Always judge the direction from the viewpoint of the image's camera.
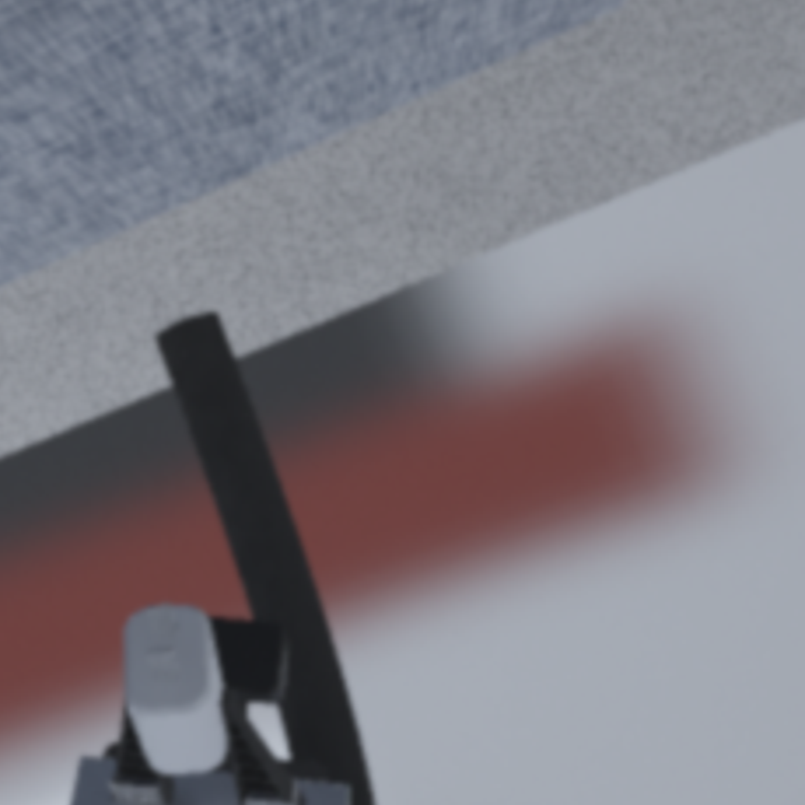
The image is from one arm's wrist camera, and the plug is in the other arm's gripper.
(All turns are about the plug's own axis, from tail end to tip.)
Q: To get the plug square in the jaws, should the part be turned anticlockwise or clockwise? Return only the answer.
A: clockwise
